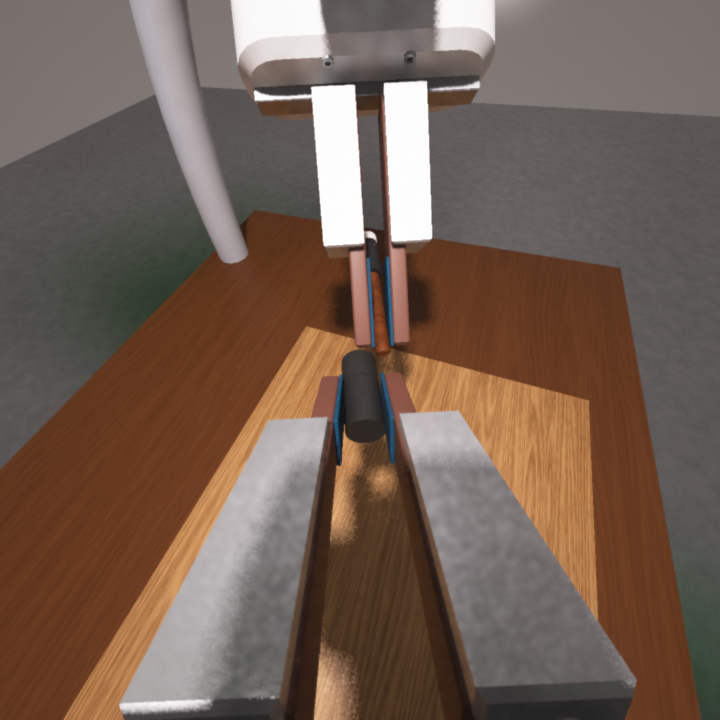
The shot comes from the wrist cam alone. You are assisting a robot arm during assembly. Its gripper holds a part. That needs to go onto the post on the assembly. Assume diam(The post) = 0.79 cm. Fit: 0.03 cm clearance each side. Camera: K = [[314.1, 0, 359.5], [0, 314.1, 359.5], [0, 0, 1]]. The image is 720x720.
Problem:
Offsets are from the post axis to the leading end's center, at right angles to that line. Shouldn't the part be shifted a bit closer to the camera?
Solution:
Yes
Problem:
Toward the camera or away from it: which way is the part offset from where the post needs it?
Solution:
Away
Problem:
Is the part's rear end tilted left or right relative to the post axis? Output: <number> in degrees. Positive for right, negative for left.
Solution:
2
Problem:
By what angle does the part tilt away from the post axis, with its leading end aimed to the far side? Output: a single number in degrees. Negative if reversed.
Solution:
10
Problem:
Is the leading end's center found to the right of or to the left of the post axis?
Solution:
Left
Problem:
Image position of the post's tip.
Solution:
[383, 353]
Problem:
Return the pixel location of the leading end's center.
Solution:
[358, 362]
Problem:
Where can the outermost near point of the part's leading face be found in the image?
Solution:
[356, 349]
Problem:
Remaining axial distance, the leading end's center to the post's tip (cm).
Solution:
0.17 cm
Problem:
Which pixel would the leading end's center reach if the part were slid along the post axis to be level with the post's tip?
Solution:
[358, 359]
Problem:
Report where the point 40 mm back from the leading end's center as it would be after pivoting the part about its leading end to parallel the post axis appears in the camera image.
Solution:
[364, 437]
